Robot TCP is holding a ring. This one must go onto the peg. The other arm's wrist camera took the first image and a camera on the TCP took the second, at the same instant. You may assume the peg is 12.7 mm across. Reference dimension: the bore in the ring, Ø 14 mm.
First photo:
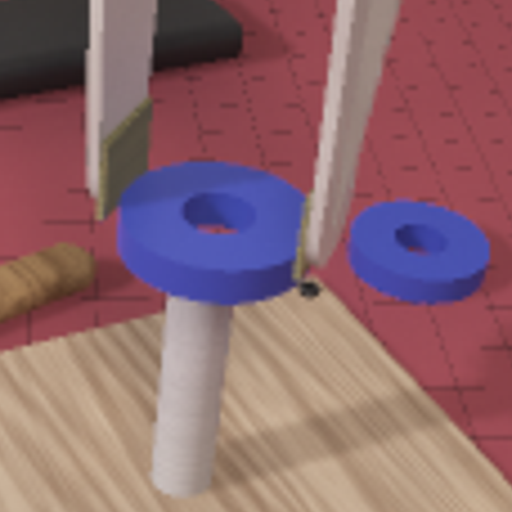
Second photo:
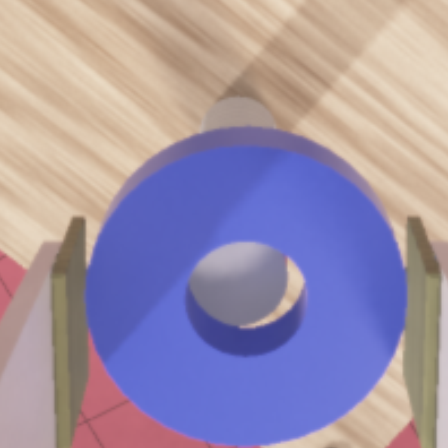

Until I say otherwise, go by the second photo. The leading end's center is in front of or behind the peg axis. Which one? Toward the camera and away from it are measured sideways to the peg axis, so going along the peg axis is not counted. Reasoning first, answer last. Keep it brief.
The second photo: leading end at (246, 272), peg at (235, 277)
The first photo: leading end at (215, 247), peg at (206, 251)
Let g be the gap along the axis, d the offset away from the second photo's camera, and s the offset to the right in the second photo
s ≈ 1.3 mm
In the second photo it looks -0.6 mm out along the axis: 0.41 g + 0.91 d - 0.01 s = -0.6
In the first photo it looks 0.9 mm out along the axis: 0.83 g - 0.53 d - 0.18 s = 0.9
Solving: g = 0.7 mm, d = -1.0 mm
Answer: In front
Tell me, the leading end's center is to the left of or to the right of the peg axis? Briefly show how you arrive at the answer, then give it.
Leading end at (246, 272), peg at (235, 277)
Gap along the axis ≈ 0.7 mm
Pushed straight on, it lands at (246, 270)
Its miss has a component of 10.7 px to the right
Scale that way ≈ 8.33 px/mm
Offset = 10.7 / 8.33 = 1.3 mm
Answer: Right
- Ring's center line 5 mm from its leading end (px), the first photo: (217, 224)
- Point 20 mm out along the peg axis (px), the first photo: (216, 158)
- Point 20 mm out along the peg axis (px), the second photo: (233, 356)
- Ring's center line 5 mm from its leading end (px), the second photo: (246, 290)
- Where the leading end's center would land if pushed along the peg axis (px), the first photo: (214, 250)
